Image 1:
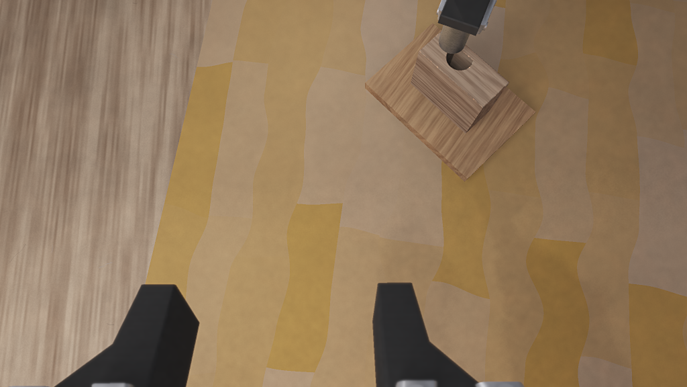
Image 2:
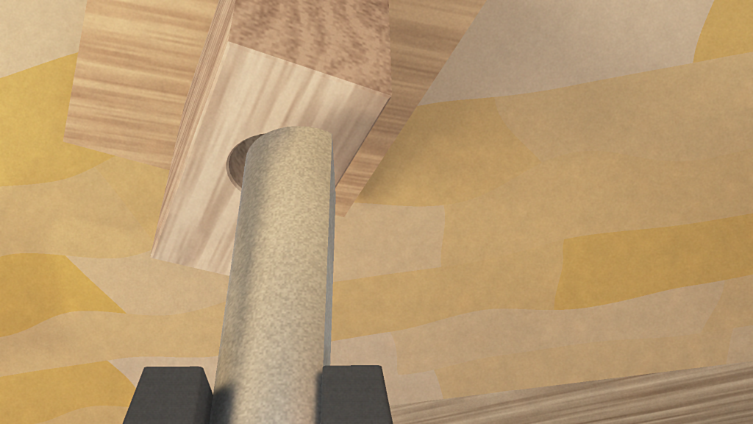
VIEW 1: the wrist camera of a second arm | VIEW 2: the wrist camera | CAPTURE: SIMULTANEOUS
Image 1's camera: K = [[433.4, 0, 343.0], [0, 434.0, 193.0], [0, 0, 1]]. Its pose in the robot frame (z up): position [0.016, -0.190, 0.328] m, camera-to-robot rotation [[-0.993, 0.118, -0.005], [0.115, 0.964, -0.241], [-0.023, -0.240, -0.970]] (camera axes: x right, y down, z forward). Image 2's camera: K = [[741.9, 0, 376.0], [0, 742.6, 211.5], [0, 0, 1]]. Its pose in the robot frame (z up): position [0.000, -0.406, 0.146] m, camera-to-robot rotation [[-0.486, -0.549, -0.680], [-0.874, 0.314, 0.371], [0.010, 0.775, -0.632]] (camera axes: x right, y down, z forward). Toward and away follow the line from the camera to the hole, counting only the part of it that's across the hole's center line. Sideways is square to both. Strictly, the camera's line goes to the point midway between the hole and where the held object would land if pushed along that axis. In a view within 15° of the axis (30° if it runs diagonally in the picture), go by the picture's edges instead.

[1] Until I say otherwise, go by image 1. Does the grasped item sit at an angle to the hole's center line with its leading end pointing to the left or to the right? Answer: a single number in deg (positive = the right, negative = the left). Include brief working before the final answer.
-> Leading end at (451, 42)
10 mm back along its center line: (455, 33)
If it were straight, that would be at (455, 33)
The difference has a component of 0.0 px to the left
At about 1.51 px/mm, that's 0.0 / 1.51 = 0.0 mm
Its tail end leans asin(0.0 / 10) = 0° that way
So: 0
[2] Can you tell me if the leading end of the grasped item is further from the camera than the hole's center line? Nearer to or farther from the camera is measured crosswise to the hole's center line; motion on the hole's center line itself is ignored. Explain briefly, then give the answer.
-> Image 1: leading end at (451, 42), hole at (459, 58)
Image 2: leading end at (302, 163), hole at (280, 171)
Let g be the gap along the axis, d the offset away from image 1's camera, and s the offset to the right in image 1
s ≈ -9.2 mm
In image 1 it looks 7.5 mm out along the axis: 0.55 g + 0.83 d + 0.02 s = 7.5
In image 2 it looks -1.7 mm out along the axis: 0.74 g - 0.1 d + 0.66 s = -1.7
Solving: g = 6.6 mm, d = 4.9 mm
So: Yes
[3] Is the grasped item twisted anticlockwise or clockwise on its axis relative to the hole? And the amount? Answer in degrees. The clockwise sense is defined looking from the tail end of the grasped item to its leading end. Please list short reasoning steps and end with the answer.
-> Across its leading end, its midline runs from (440, 38) to (463, 46)
Matched to the hole, that would run from (442, 34) to (460, 50)
So it's rolled about 24° anticlockwise
So: 24° anticlockwise
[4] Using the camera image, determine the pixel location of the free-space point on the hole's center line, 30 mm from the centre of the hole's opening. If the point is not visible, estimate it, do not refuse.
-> (471, 32)
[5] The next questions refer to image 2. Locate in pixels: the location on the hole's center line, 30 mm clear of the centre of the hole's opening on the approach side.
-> (266, 316)
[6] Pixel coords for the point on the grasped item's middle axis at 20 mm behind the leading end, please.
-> (295, 263)
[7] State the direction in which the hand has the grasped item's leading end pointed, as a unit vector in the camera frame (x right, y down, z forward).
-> [-0.01, -0.77, 0.63]
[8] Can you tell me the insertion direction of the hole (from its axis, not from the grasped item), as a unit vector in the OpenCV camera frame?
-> [-0.01, -0.77, 0.63]
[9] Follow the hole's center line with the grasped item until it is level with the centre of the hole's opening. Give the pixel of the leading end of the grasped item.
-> (304, 134)
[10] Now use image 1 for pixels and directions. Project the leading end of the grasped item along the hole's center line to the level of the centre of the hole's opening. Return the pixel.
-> (449, 47)
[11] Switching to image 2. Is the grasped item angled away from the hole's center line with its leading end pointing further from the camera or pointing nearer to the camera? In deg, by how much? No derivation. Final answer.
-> 0°
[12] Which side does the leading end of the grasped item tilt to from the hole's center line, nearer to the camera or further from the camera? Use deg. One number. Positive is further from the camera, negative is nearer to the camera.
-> 0
